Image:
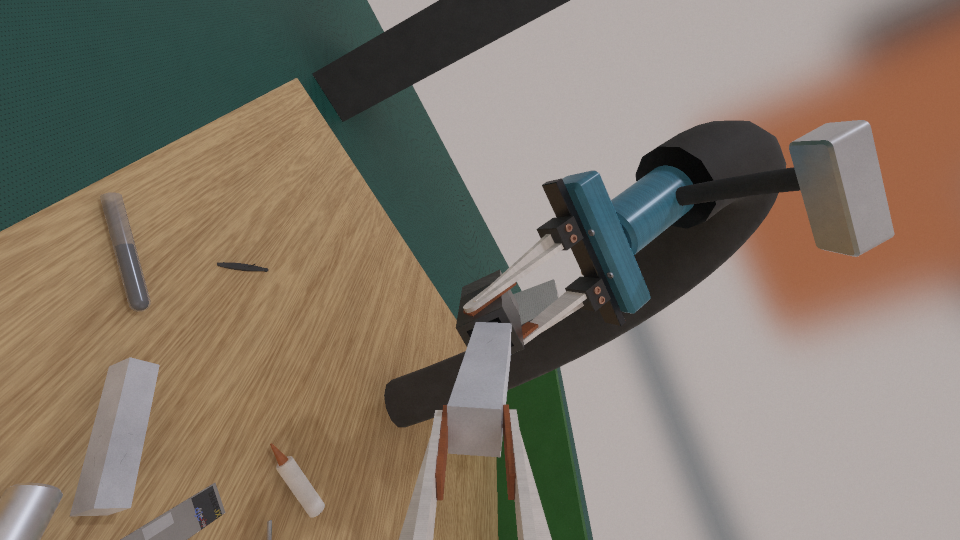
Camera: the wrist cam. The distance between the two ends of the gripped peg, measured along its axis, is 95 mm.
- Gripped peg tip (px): [493, 339]
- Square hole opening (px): [490, 338]
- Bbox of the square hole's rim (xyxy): [466, 317, 514, 359]
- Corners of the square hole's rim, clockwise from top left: [466, 331], [498, 317], [514, 345], [482, 359]
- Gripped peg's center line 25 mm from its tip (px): [489, 356]
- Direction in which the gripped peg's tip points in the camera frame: [0.11, -0.23, 0.97]
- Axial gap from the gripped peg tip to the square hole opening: 2 mm
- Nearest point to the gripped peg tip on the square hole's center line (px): [490, 340]
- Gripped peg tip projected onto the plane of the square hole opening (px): [493, 337]
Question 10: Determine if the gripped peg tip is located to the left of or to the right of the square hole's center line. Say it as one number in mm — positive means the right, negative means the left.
2
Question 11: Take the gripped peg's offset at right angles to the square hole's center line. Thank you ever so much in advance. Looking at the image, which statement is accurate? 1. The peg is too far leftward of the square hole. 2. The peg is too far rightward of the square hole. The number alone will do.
2
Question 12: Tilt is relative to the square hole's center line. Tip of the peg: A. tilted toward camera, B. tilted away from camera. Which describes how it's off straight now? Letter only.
B
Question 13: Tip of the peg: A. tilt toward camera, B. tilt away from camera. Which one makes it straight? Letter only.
A
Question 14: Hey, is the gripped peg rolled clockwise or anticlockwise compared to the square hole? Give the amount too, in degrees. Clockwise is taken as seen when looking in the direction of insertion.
27° clockwise
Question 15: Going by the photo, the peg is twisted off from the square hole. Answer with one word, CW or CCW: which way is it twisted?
CW
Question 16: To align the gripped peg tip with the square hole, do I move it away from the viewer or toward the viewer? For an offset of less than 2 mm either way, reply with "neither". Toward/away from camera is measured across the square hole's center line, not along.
neither
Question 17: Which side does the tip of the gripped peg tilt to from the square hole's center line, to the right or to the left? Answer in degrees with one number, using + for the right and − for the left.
5
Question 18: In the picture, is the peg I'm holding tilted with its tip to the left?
No
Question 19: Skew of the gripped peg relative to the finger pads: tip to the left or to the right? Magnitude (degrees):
6° right
